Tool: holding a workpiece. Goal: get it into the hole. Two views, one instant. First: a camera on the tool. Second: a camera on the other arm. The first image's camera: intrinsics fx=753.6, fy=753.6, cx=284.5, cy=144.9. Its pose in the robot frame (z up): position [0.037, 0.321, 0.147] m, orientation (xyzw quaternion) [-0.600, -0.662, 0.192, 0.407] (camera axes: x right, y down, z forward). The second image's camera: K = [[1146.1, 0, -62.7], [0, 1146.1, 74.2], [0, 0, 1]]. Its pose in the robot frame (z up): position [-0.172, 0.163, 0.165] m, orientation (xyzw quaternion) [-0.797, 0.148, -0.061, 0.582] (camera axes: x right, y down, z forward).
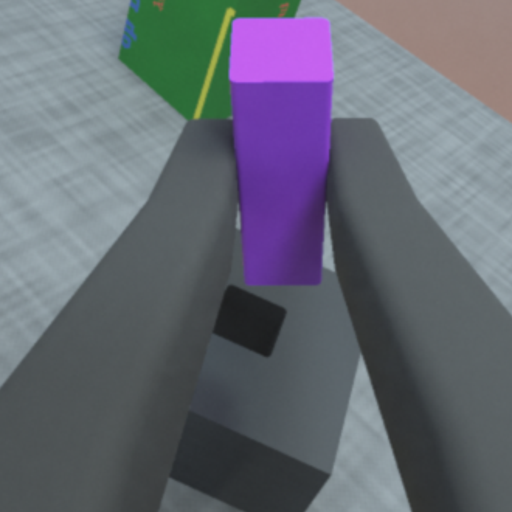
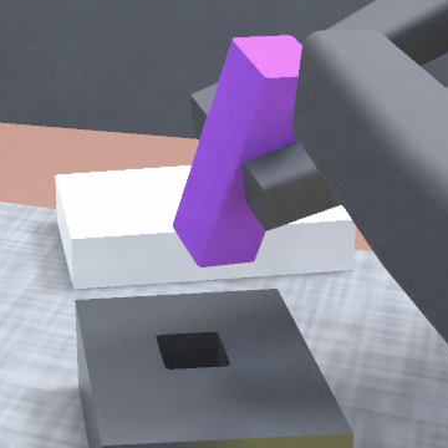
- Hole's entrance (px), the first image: [248, 319]
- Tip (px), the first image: [282, 253]
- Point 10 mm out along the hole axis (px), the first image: [262, 289]
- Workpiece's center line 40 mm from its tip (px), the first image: [281, 90]
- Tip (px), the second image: [212, 242]
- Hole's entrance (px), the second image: [192, 350]
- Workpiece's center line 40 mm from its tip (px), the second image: [267, 89]
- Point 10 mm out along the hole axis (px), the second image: [192, 310]
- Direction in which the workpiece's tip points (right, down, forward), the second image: [-0.13, 0.82, 0.55]
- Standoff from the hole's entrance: 26 mm
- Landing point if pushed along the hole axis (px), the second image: [212, 347]
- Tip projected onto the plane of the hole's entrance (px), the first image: [244, 336]

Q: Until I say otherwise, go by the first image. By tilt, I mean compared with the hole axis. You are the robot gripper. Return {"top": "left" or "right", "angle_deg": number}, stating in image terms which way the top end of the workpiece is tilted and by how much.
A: {"top": "left", "angle_deg": 15}

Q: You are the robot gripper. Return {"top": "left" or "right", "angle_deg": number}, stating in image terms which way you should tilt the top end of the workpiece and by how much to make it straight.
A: {"top": "right", "angle_deg": 15}

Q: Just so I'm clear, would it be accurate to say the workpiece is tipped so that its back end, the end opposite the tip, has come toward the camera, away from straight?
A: Yes

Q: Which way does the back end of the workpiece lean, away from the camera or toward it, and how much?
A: Toward the camera, 13 degrees.

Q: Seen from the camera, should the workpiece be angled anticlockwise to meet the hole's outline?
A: No

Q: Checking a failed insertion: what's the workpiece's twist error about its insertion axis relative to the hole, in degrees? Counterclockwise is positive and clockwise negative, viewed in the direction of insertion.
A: 18°

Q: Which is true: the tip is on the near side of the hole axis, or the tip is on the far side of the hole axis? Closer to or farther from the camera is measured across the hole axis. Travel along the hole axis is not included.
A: Near side

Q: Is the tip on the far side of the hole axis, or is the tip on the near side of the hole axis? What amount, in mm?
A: Near side, 5 mm
